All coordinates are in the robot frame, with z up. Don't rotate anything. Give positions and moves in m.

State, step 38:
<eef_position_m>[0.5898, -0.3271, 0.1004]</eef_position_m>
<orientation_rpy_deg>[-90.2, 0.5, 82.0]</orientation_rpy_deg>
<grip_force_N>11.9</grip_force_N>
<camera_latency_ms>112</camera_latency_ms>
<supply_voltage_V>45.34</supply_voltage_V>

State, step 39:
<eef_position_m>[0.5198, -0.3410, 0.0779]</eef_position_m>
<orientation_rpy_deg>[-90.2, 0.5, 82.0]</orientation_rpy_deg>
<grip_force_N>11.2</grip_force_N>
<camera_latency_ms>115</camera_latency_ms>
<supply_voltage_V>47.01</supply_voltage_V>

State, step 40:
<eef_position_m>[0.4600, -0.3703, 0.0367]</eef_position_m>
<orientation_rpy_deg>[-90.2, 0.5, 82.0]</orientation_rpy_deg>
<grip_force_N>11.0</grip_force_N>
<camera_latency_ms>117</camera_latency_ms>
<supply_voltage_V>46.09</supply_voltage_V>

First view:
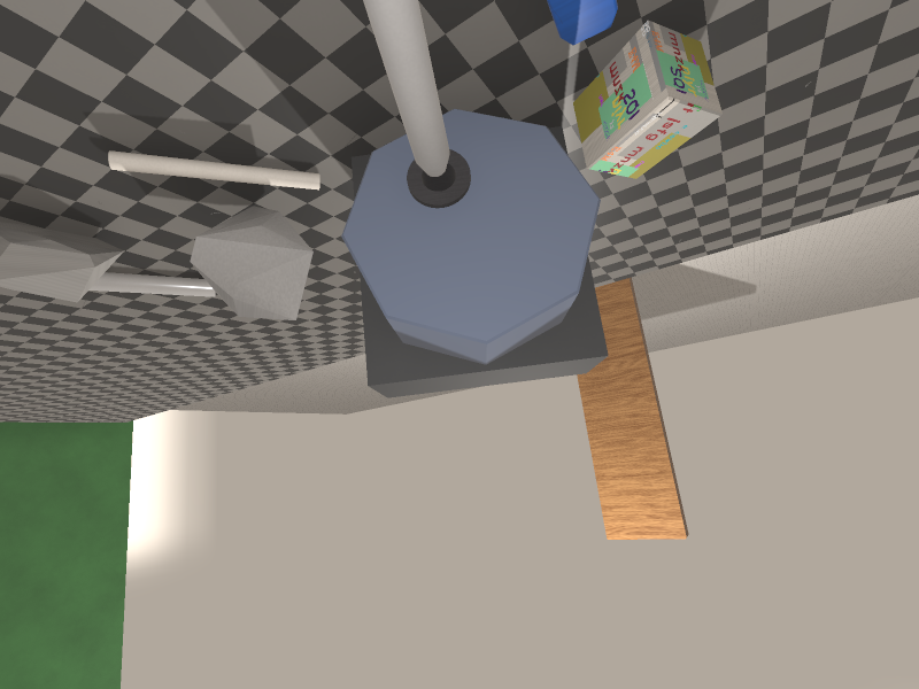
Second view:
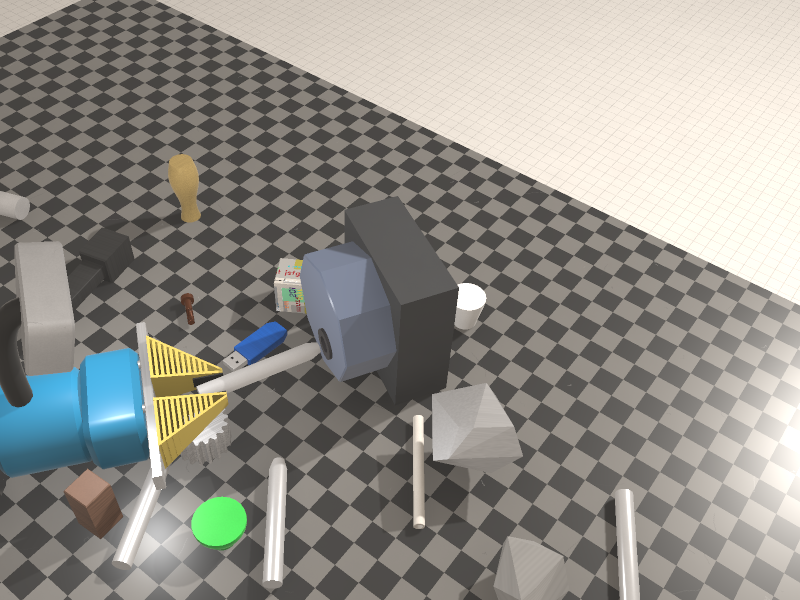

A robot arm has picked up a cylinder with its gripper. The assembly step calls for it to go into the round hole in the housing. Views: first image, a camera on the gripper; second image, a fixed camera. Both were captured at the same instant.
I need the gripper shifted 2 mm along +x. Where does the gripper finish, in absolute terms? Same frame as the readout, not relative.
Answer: [0.4620, -0.3703, 0.0367]

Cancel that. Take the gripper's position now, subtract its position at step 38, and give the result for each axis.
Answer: [-0.1298, -0.0432, -0.0637]
